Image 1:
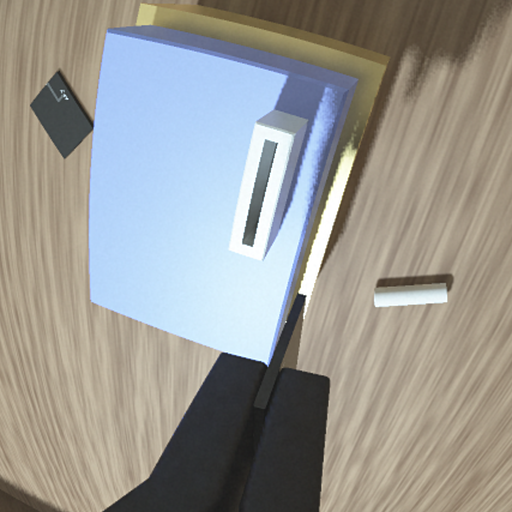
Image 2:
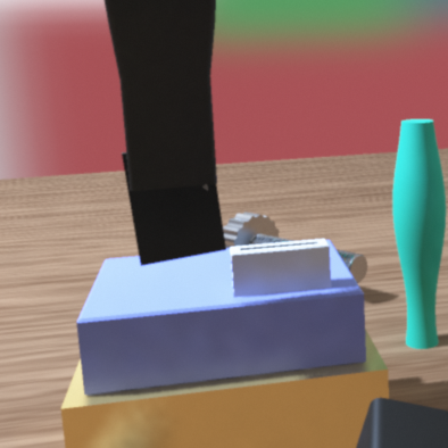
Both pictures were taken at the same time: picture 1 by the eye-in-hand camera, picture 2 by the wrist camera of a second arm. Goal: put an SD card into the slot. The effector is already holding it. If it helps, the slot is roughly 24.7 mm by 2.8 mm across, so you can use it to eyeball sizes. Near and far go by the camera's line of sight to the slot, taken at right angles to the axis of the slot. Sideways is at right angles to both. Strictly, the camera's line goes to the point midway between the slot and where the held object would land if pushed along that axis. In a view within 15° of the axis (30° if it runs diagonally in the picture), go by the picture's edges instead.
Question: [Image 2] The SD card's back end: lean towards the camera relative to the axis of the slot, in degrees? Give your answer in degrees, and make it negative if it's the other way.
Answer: -1
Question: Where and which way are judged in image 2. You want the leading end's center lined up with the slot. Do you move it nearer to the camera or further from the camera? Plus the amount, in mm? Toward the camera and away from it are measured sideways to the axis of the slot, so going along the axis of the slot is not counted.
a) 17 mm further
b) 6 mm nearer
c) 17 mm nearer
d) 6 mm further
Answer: a
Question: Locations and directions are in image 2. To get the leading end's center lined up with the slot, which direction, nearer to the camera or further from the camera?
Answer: Further
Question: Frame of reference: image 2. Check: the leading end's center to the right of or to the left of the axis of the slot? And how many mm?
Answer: Left, 28 mm
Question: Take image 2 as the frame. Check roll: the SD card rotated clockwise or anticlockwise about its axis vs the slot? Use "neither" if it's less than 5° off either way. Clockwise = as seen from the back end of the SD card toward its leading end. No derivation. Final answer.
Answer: Anticlockwise
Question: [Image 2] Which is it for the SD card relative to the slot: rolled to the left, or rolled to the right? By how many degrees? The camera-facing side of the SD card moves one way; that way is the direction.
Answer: Right, 6°
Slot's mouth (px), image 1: (258, 196)
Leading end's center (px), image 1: (297, 332)
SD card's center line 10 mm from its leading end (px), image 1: (286, 363)
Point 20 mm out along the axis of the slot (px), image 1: (225, 238)
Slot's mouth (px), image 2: (279, 245)
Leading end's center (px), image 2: (183, 257)
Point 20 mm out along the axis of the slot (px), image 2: (276, 183)
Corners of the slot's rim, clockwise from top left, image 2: (239, 248), (317, 241), (319, 243), (239, 250)
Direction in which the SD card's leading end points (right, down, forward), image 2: [0.11, 0.98, 0.17]
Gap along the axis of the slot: 4 mm
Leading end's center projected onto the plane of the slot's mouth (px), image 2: (184, 269)
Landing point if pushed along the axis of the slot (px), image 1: (300, 323)
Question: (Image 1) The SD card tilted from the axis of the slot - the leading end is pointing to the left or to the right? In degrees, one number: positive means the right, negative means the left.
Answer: 1
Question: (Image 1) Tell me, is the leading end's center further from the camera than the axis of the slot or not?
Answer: Yes
